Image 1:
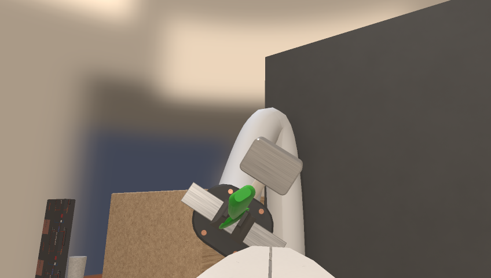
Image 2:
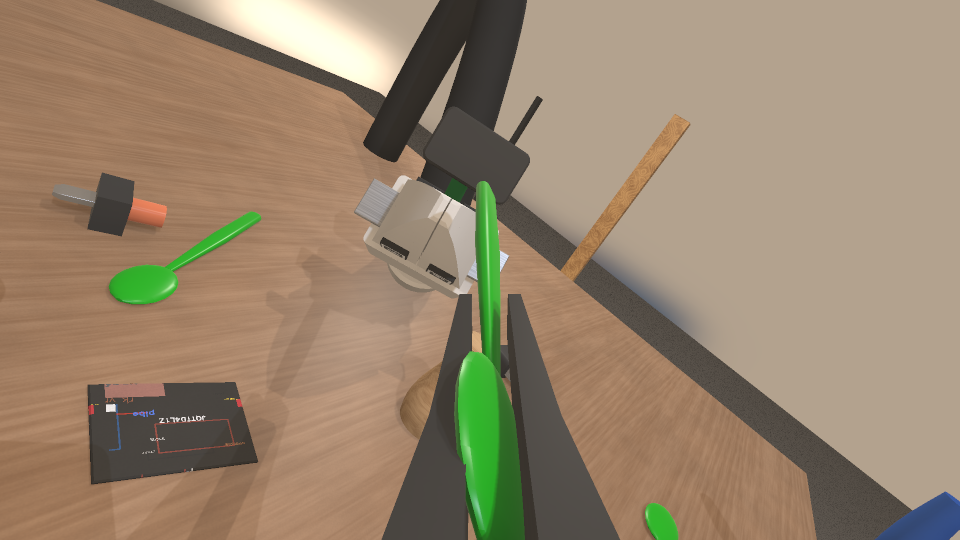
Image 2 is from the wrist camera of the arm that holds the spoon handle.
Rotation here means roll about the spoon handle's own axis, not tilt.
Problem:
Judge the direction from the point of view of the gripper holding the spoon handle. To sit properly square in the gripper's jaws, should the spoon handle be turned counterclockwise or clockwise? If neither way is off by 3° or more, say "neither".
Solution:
Clockwise

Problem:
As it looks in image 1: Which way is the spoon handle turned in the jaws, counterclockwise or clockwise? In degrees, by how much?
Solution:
25° clockwise
